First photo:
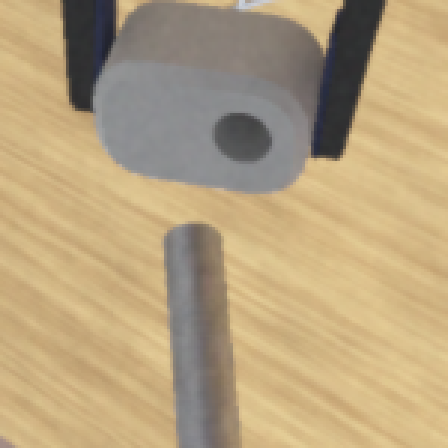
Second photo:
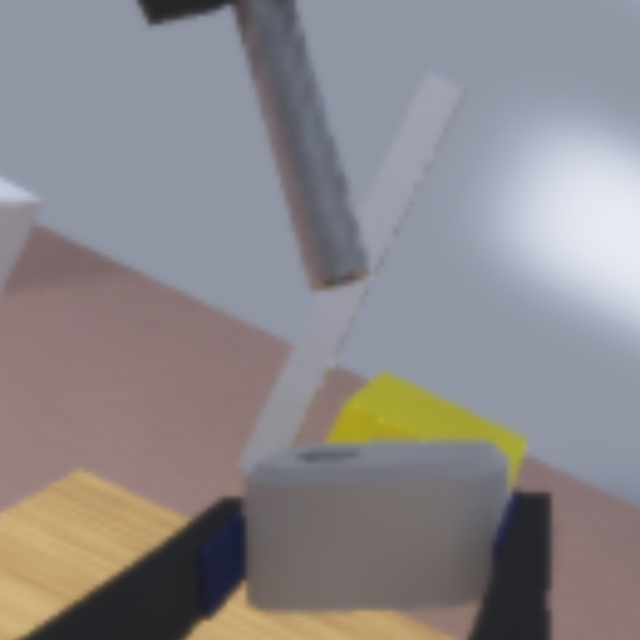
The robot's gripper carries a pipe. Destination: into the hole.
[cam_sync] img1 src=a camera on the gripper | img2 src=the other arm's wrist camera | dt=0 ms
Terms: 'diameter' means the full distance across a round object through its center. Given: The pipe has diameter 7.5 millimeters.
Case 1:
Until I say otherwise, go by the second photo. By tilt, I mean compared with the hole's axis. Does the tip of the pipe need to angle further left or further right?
Further left
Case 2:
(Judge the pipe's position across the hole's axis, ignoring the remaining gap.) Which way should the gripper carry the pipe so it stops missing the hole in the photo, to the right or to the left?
It should carry it to the left.
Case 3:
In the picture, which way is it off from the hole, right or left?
right
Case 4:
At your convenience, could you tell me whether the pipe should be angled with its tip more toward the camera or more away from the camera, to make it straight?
Away
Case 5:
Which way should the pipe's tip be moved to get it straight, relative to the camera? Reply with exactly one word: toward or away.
away
